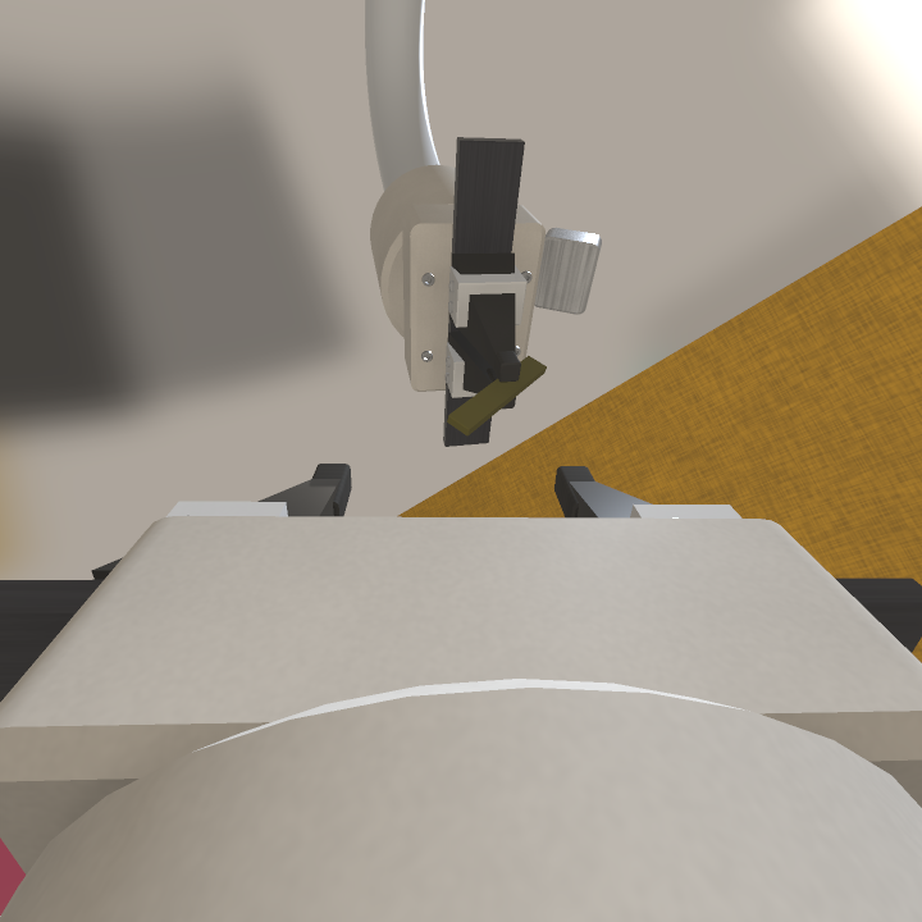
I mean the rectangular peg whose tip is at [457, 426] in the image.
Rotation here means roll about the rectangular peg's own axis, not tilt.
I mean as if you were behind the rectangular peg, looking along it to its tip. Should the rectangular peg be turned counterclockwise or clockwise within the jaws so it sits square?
clockwise
